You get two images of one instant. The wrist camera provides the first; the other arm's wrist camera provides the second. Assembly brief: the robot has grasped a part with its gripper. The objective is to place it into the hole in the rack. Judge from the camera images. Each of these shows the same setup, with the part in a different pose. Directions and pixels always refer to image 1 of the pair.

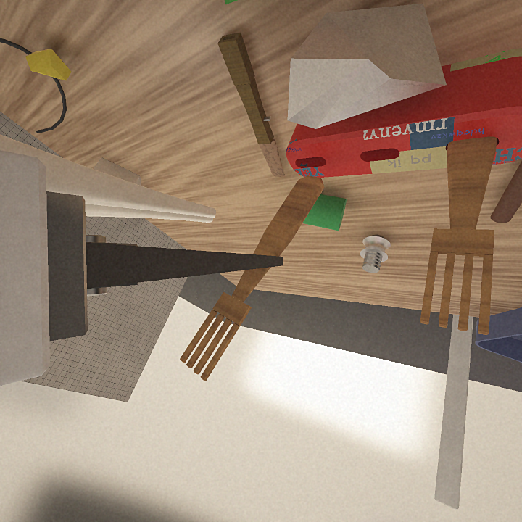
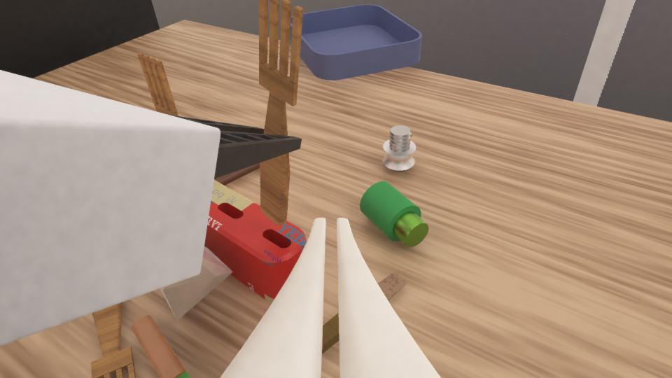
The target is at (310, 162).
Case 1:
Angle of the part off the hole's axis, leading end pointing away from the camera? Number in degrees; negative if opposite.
-6.5
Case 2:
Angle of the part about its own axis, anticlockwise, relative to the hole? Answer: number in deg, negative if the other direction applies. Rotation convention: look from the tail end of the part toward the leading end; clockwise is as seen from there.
-1.2
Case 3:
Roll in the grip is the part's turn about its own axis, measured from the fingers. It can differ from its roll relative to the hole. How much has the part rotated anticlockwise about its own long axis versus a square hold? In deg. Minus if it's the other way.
-11.8
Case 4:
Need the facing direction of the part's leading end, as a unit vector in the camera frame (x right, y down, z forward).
[0.52, -0.82, 0.24]

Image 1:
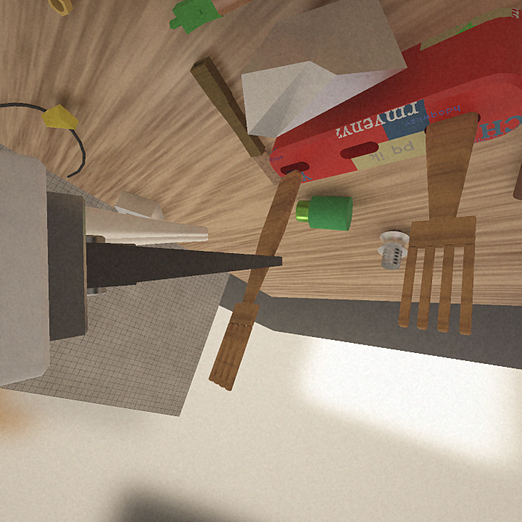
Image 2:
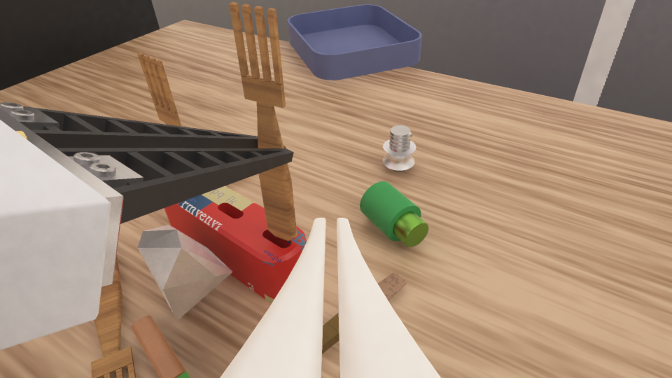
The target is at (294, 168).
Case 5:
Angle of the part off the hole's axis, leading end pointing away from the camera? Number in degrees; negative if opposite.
-1.4
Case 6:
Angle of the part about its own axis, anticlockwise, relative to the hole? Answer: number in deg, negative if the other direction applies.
12.9
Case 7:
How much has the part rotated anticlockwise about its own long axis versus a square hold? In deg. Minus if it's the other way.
12.9
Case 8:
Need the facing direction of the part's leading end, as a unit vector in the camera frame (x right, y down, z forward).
[0.31, -0.89, 0.32]

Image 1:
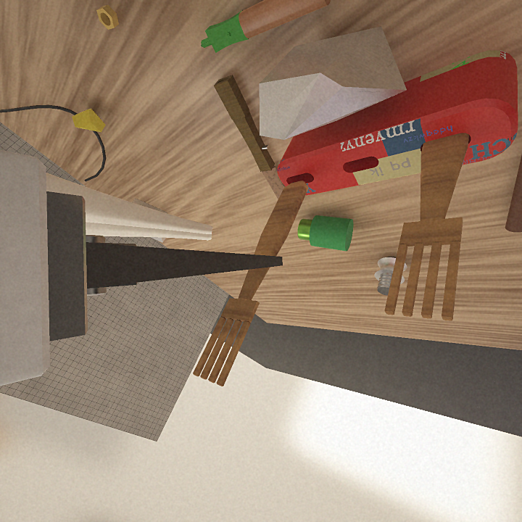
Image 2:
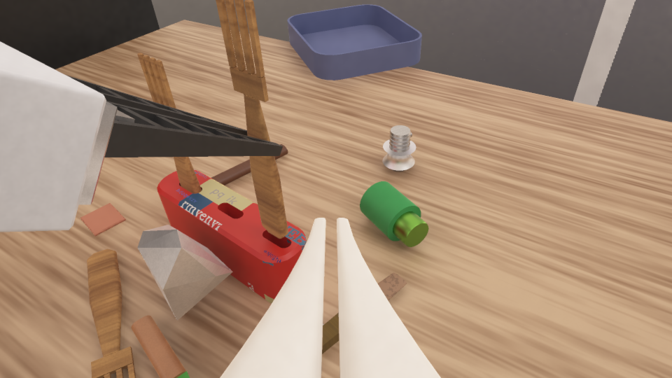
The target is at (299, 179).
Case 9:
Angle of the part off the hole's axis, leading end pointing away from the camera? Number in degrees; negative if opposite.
0.0
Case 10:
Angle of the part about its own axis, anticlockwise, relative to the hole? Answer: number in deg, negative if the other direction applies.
0.0
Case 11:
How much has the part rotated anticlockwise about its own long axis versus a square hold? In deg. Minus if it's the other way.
0.0
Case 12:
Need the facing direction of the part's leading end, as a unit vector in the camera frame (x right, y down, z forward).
[0.38, -0.81, 0.44]

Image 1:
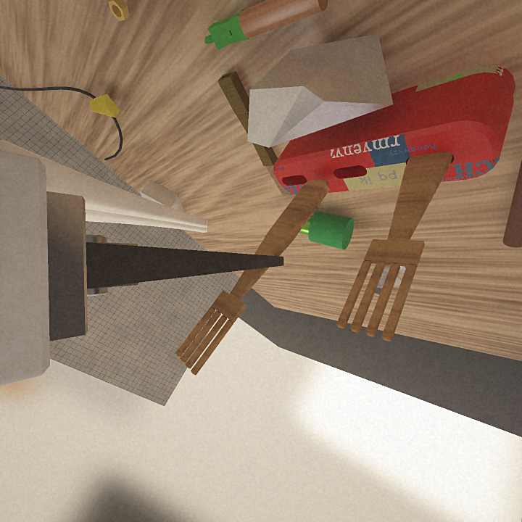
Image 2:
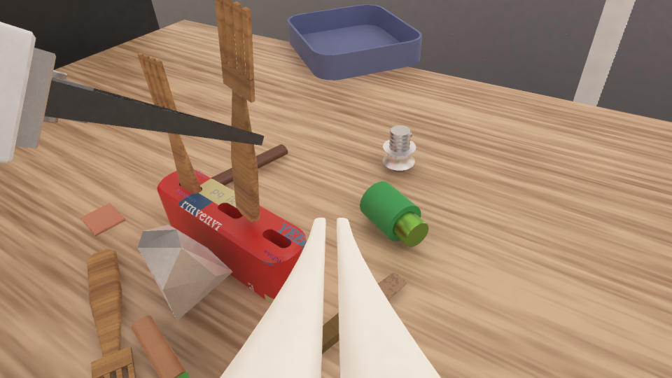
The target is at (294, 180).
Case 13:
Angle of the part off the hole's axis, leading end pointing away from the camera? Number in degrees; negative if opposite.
-7.7
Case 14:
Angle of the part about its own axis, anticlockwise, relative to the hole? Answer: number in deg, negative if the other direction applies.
-4.1
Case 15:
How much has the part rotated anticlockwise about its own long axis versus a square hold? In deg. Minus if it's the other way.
-4.1
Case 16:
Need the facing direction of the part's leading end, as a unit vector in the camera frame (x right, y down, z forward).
[0.58, -0.78, 0.22]
